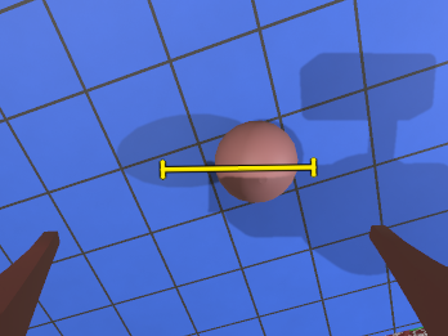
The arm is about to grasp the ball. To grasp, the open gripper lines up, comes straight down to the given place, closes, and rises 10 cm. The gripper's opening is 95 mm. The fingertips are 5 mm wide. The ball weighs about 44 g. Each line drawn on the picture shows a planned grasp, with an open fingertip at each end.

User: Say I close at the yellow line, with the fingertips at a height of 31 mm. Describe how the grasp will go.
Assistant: It's held firmly, and lifts cleanly.
